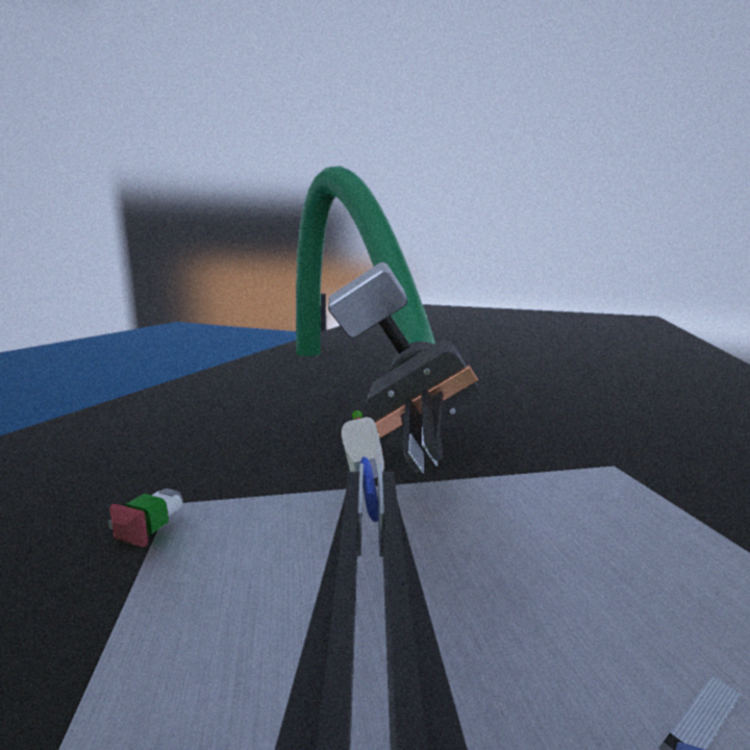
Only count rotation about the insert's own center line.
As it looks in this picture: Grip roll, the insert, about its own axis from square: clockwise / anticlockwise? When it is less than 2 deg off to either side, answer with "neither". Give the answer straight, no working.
anticlockwise

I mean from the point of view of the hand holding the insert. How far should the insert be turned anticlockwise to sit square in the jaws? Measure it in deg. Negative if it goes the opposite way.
-12

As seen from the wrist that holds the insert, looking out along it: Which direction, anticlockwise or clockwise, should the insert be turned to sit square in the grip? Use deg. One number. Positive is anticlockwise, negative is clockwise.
-12

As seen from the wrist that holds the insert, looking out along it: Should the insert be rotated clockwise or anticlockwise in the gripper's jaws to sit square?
clockwise
